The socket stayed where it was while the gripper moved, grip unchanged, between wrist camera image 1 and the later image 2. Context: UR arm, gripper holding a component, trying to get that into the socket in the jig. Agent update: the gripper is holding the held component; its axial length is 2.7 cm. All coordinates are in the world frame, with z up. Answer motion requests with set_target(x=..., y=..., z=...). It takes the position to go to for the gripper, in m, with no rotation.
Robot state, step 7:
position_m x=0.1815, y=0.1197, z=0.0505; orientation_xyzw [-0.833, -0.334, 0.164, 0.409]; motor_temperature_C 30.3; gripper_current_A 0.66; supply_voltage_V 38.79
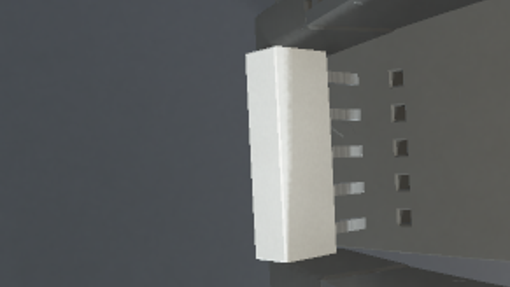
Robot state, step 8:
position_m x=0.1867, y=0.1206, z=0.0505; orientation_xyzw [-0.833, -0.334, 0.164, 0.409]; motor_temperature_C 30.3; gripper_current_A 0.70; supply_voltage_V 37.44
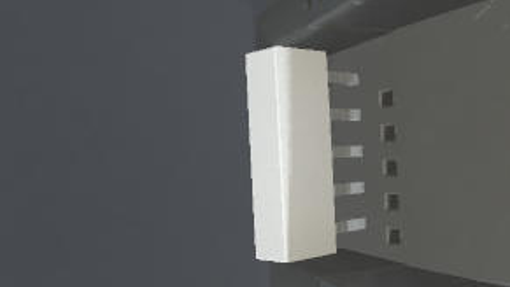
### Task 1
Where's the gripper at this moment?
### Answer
x=0.1867, y=0.1206, z=0.0505
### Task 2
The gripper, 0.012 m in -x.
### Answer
set_target(x=0.1747, y=0.1206, z=0.0505)
